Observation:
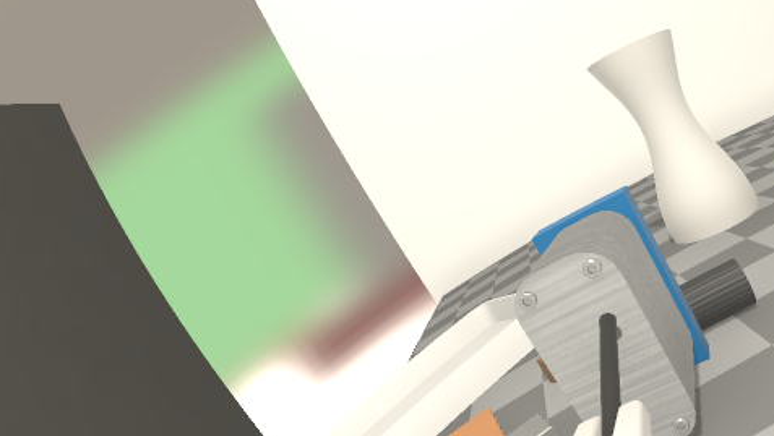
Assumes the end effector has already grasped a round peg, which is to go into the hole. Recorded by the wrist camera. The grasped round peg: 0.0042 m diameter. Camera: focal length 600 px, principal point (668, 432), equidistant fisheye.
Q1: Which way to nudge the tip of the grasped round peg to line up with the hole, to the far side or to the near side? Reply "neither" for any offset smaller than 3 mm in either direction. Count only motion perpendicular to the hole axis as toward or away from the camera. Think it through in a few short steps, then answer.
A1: Tip at (607, 318), hole at (612, 333)
Gap along the axis ≈ 3.7 mm
Pushed straight in, it lands at (609, 313)
Its miss has a component of 19.3 px to the near side
Scale that way ≈ 3.68 px/mm
Offset = 19.3 / 3.68 = 5.2 mm
Answer: far side

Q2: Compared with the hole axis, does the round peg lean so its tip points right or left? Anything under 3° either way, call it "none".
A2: left

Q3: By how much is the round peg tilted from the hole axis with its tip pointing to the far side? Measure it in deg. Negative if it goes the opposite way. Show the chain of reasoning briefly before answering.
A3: Tip at (607, 318)
30 mm back along its center line: (611, 406)
If it were straight, that would be at (591, 376)
The difference has a component of 26.9 px to the far side
At about 4.32 px/mm, that's 26.9 / 4.32 = 6.2 mm
Its rear end leans asin(6.2 / 30) = 12° that way, so its tip points to the near side
Answer: -12
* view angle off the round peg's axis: 37°
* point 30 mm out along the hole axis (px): (597, 392)
